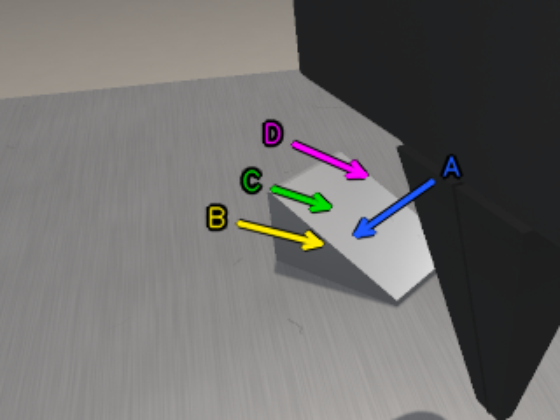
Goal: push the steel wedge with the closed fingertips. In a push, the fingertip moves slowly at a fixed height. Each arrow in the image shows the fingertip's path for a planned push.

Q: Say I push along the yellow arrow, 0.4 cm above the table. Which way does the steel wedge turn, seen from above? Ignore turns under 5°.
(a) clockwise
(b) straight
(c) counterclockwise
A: c
